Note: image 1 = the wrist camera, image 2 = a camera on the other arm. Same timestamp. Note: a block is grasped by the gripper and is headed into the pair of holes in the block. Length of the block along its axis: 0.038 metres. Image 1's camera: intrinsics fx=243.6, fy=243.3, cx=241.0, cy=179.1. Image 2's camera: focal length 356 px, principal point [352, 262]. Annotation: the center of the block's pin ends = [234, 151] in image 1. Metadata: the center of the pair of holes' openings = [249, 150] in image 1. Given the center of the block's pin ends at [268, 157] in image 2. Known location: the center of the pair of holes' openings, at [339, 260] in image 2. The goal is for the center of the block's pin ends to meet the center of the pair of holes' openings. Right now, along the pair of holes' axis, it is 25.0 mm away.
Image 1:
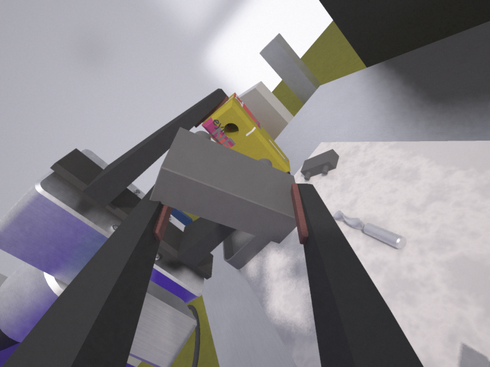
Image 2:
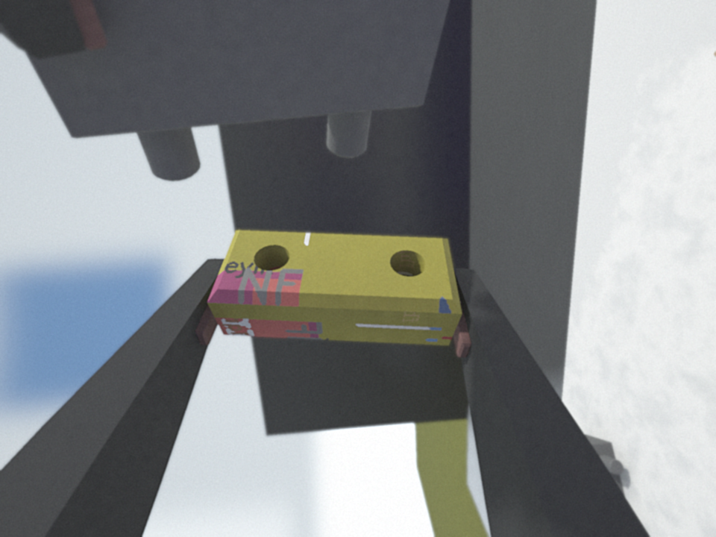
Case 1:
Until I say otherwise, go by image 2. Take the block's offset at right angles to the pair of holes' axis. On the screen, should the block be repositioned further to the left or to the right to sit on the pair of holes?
It should be repositioned further to the right.

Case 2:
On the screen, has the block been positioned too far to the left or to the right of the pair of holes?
It has been positioned too far to the left.

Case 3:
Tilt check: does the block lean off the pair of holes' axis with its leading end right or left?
Left

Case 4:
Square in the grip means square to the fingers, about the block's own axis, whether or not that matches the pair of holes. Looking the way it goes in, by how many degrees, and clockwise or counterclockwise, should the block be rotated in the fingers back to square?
It should be rotated 27° counterclockwise back to square.

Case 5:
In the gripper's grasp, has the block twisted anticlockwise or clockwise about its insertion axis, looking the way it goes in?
Clockwise

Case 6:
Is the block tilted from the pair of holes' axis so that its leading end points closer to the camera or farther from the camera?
Farther

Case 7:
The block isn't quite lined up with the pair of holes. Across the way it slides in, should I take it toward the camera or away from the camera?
toward

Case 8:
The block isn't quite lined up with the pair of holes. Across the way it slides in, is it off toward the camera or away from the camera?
away

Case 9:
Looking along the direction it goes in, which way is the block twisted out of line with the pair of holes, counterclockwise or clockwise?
It's twisted 24° counterclockwise out of line.

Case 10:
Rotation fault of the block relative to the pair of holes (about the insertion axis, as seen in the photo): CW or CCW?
CCW
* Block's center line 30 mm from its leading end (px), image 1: [229, 194]
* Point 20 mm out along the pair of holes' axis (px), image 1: [247, 168]
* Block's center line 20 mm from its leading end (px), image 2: [257, 42]
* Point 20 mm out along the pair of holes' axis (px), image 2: [337, 191]
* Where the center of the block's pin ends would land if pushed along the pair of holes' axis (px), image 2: [284, 248]
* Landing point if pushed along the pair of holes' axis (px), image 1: [238, 130]

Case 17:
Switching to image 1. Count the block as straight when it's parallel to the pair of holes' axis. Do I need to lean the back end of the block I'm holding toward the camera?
Yes.

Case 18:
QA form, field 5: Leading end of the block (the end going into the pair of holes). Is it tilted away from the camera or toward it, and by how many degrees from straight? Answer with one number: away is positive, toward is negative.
-4°

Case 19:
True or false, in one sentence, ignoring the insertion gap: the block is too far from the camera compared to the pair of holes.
False, it is not too far from the camera.

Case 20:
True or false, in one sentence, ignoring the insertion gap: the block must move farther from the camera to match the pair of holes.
True, it must move farther from the camera.
